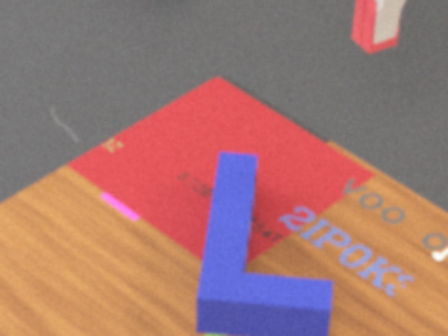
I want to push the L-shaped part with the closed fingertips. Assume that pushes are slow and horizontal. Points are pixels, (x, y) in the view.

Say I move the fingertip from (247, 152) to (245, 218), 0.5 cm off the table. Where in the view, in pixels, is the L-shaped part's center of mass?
(243, 259)

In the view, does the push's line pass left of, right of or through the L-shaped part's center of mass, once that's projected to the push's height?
Through it

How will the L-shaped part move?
It slides along with almost no turn.
